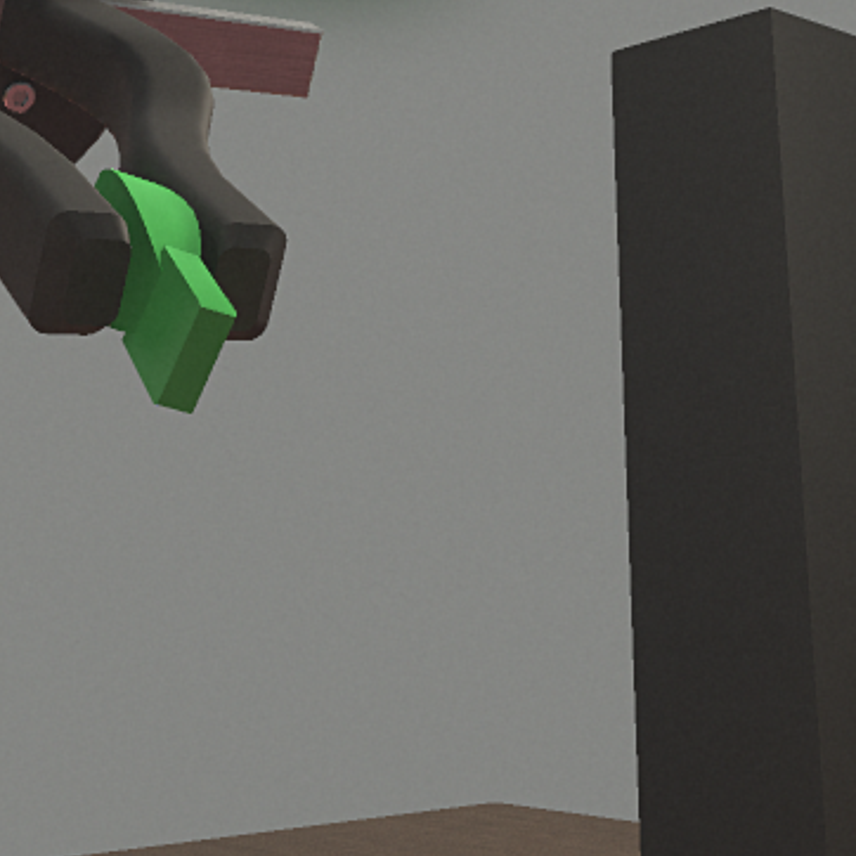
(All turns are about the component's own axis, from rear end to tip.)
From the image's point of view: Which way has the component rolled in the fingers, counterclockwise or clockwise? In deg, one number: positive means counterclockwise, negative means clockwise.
-11
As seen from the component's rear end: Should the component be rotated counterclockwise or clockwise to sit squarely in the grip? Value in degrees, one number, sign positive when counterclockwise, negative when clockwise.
-11
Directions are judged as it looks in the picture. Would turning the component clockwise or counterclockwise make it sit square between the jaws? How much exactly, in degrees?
11 degrees counterclockwise
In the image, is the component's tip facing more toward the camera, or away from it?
Toward
